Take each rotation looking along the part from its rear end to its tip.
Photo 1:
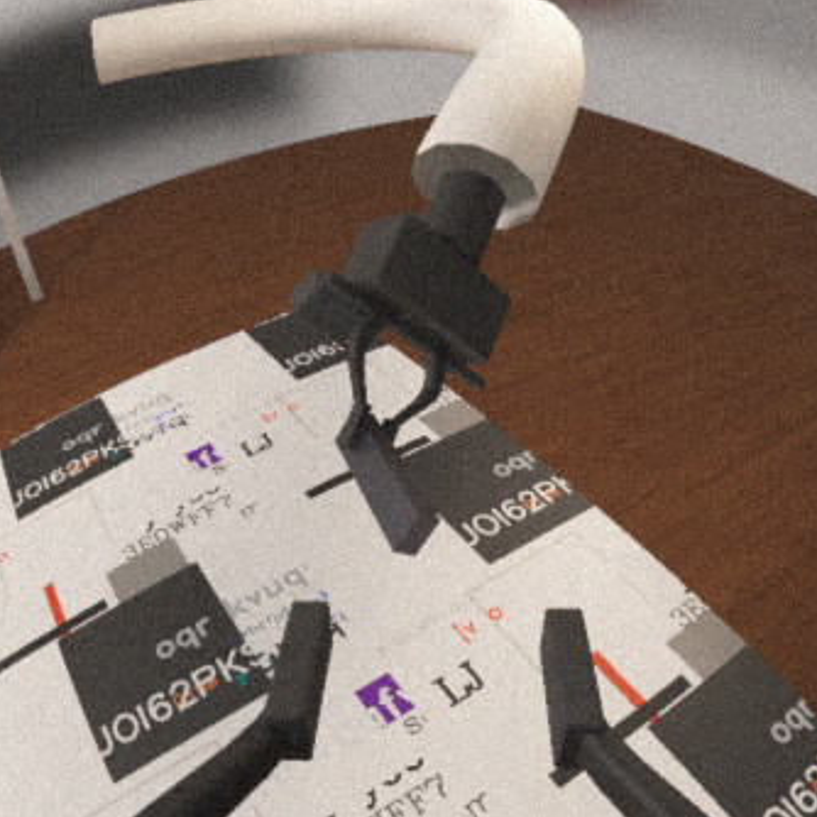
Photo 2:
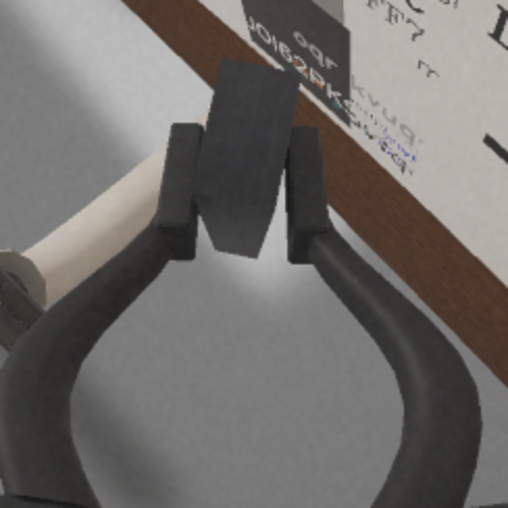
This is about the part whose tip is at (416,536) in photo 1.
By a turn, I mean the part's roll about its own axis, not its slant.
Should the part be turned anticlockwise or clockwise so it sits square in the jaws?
anticlockwise

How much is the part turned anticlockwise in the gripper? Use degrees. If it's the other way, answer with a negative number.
-10.2

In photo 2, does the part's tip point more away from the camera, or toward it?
away
